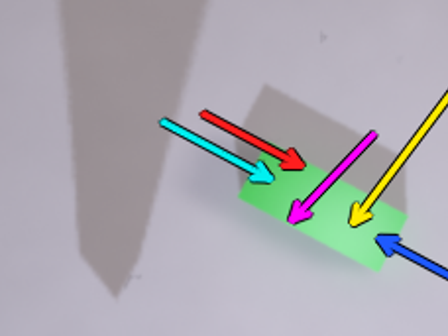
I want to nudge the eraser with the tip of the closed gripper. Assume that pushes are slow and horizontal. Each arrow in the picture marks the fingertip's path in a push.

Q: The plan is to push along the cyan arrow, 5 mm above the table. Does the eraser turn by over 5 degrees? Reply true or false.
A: false
